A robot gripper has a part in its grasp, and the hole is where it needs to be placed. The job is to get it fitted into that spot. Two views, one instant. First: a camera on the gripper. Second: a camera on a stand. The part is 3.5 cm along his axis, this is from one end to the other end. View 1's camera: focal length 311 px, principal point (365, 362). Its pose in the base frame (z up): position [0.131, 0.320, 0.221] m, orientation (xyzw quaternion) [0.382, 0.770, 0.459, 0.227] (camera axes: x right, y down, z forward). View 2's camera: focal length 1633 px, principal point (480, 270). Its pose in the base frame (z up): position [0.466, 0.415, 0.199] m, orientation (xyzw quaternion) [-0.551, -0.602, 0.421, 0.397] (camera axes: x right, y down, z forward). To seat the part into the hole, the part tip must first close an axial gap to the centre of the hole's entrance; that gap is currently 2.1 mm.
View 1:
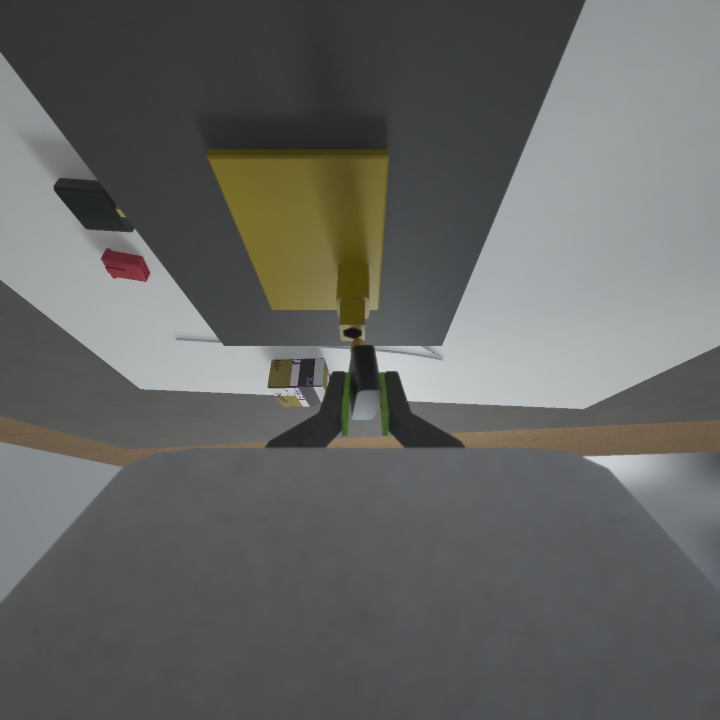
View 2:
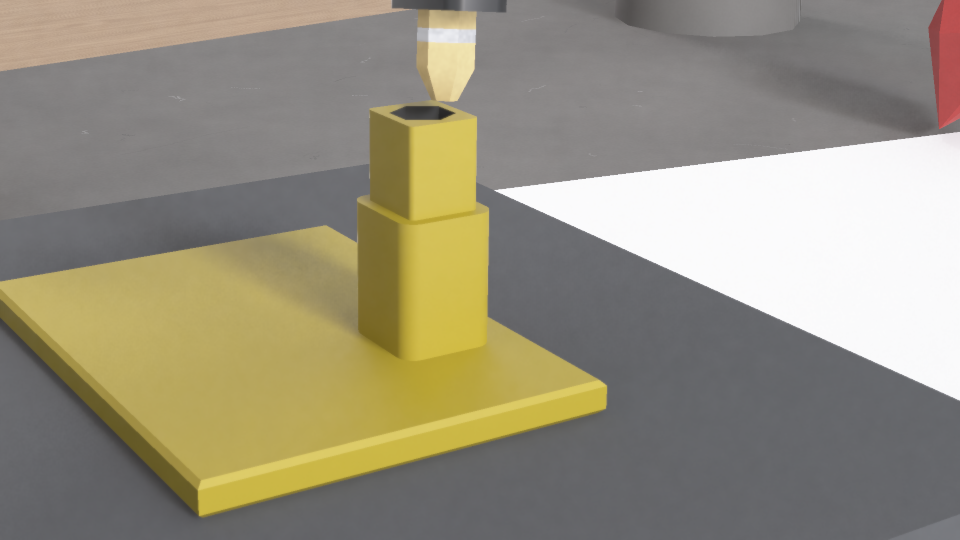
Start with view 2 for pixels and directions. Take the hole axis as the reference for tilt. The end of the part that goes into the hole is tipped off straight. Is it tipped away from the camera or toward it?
toward

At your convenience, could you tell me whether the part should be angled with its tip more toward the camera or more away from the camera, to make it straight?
Away

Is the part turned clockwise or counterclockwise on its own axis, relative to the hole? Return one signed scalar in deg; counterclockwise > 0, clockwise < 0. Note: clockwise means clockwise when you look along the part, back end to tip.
-8.5

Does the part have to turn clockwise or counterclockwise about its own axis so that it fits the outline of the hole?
Counterclockwise

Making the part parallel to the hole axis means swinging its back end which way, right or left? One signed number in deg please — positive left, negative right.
1.5

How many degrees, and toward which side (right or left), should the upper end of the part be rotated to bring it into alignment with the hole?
1.5° to the left

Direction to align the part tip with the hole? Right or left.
Left

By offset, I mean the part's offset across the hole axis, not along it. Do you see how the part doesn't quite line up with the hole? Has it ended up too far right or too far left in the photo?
It's ended up too far right.
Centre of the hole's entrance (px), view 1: (352, 333)
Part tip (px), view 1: (357, 339)
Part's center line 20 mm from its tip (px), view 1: (362, 375)
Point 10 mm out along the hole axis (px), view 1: (352, 351)
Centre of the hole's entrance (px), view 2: (422, 113)
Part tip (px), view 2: (444, 100)
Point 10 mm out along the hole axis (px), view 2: (422, 46)
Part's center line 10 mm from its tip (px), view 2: (446, 32)
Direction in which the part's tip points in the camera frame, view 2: [-0.04, 0.99, 0.16]
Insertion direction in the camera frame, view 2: [-0.01, 0.94, 0.33]
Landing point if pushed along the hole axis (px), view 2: (444, 114)
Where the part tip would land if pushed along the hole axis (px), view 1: (357, 336)

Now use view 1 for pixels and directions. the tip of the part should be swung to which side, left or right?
right

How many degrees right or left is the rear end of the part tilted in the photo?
6.3° right.
